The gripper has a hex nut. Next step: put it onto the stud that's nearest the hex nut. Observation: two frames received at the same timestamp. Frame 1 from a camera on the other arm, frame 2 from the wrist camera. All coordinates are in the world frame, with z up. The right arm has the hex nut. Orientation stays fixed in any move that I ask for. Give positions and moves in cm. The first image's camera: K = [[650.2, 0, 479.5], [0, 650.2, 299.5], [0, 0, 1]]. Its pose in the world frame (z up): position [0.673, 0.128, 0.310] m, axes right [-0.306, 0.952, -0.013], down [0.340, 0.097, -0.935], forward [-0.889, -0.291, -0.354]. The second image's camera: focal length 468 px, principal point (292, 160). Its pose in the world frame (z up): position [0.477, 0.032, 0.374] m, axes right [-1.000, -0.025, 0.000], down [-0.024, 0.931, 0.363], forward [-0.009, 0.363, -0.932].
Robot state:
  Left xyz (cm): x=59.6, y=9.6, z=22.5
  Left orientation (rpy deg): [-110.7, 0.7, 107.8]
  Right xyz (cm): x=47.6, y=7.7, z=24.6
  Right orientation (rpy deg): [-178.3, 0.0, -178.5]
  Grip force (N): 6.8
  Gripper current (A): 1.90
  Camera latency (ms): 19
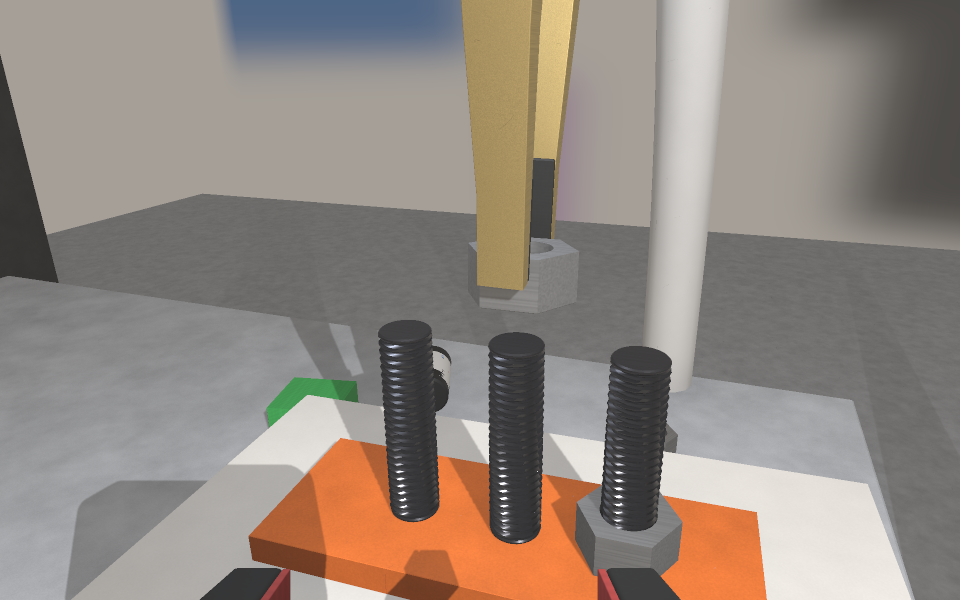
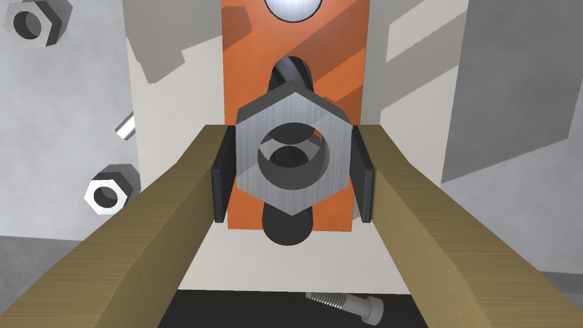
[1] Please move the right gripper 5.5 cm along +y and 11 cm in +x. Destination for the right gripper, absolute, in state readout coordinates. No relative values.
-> x=58.6, y=13.2, z=24.6
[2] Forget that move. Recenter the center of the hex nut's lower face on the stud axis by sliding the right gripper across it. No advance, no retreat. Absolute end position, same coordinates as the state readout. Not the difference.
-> x=47.6, y=7.6, z=24.6
